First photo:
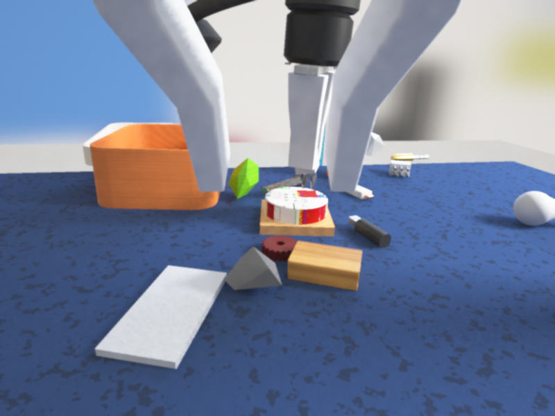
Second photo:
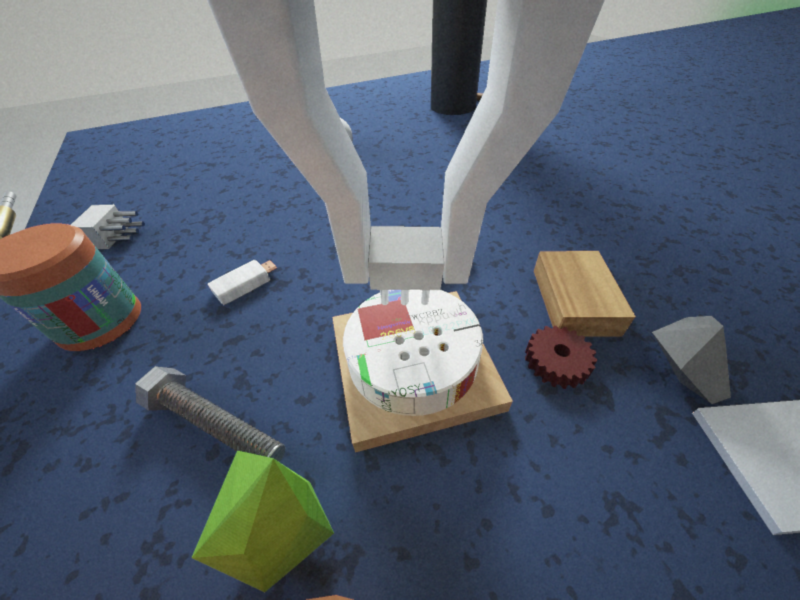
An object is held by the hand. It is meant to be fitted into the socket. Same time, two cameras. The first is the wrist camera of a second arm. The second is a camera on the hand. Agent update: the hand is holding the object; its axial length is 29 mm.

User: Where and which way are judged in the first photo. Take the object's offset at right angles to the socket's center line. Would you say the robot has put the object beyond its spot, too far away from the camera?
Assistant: Yes

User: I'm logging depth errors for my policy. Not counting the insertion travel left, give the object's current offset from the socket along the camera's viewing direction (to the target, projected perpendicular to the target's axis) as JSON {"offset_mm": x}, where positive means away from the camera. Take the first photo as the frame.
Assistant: {"offset_mm": 4}

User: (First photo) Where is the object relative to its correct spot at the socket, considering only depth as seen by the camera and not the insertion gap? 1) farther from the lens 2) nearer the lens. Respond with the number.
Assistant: 1

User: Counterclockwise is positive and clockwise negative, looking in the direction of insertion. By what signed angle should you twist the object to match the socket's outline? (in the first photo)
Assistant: +15°

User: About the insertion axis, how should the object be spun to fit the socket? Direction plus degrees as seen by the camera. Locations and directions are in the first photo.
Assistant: CCW 15°

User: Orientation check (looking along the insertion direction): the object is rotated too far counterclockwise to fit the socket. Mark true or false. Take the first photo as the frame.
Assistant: False

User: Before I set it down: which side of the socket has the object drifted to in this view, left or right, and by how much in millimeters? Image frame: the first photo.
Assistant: Right, 17 millimeters

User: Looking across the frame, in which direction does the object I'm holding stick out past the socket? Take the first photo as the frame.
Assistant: To the right.

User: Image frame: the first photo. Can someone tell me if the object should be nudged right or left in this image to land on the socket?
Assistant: It should be nudged left.

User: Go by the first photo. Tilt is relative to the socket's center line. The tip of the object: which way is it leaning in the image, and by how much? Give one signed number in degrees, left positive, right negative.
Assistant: -10°

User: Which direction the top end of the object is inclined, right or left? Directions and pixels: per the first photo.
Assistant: It is inclined to the left.
